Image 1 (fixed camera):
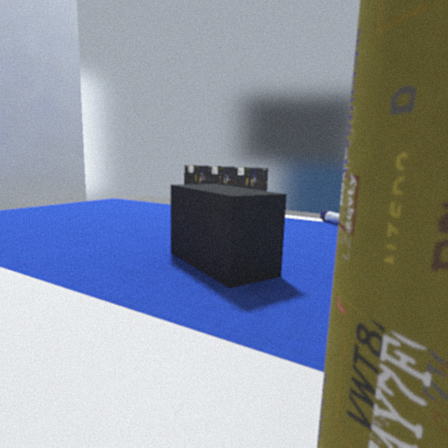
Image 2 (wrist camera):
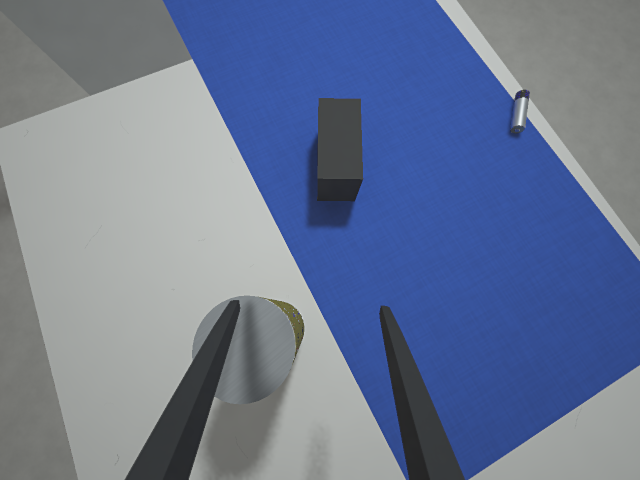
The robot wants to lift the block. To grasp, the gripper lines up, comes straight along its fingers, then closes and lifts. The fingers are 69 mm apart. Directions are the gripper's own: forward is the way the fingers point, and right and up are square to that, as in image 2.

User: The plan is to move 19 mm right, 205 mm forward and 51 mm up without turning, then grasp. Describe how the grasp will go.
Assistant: It's held firmly, and lifts cleanly.

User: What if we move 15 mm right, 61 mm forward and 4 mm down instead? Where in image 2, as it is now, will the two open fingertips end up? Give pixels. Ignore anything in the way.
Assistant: (284, 245) and (385, 249)

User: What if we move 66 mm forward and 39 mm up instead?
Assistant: (260, 181) and (371, 186)

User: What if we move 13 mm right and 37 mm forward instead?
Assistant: (277, 261) and (392, 265)

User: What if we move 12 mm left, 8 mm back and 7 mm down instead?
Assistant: (211, 325) and (354, 330)
